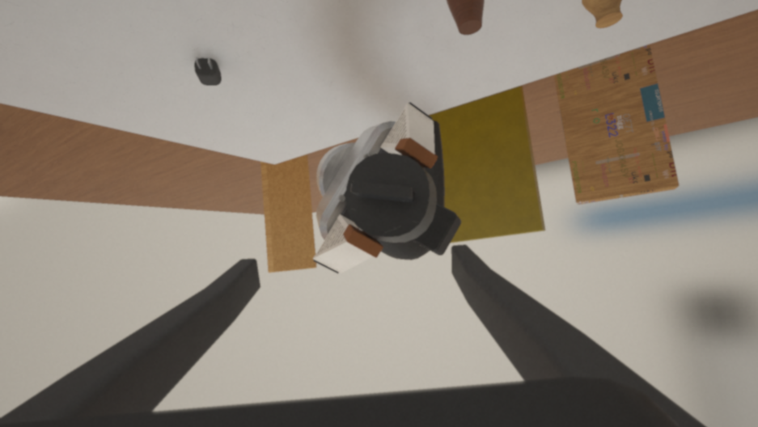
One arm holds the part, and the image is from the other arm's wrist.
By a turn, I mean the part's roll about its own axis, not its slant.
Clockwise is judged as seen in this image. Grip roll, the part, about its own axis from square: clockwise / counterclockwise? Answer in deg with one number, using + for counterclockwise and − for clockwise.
25
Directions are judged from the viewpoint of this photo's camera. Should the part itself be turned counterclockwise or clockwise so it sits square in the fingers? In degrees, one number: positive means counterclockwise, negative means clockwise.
-25
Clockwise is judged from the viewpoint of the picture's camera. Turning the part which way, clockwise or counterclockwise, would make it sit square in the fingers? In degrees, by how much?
Clockwise, 25 degrees
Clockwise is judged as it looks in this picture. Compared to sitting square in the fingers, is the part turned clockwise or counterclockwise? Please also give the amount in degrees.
Counterclockwise, 25 degrees
